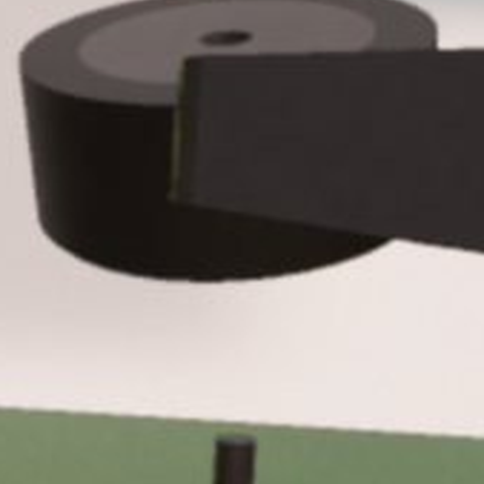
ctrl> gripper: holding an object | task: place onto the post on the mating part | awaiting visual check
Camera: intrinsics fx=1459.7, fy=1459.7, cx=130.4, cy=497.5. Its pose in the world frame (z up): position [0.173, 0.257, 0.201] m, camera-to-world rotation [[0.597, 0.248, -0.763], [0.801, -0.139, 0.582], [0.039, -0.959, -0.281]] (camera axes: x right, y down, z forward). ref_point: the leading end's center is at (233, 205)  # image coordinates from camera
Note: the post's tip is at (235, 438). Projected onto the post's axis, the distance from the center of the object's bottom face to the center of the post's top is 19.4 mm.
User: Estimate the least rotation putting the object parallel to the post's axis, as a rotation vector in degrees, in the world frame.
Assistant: [-15, -9, 0]

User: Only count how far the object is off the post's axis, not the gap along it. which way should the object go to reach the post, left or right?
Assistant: right

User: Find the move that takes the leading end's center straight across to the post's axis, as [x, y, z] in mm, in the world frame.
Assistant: [-0.2, 1.9, 0.0]

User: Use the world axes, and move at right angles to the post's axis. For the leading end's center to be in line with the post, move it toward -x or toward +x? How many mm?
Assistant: 0 mm

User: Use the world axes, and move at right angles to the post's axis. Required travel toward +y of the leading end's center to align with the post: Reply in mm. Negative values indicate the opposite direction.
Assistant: 2

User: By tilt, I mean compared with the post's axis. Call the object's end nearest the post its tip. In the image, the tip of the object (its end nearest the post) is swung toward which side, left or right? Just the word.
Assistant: right

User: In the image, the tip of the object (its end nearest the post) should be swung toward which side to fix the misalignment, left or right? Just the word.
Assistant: left

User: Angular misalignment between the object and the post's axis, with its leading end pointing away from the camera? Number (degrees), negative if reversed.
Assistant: 17
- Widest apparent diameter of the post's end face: 42 px
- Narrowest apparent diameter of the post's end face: 10 px
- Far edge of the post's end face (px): (236, 433)
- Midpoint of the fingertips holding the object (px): (110, 130)
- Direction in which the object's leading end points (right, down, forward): [0.09, 0.84, 0.53]
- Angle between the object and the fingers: 103°
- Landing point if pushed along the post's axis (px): (220, 441)
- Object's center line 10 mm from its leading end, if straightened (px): (241, 75)
